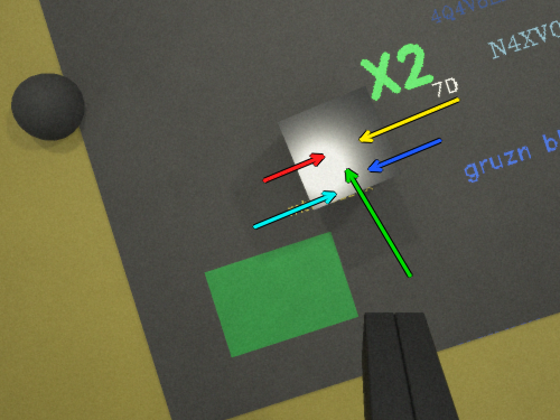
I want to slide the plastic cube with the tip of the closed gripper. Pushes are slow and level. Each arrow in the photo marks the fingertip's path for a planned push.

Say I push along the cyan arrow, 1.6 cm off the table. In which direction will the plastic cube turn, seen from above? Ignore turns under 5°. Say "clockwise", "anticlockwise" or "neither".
anticlockwise
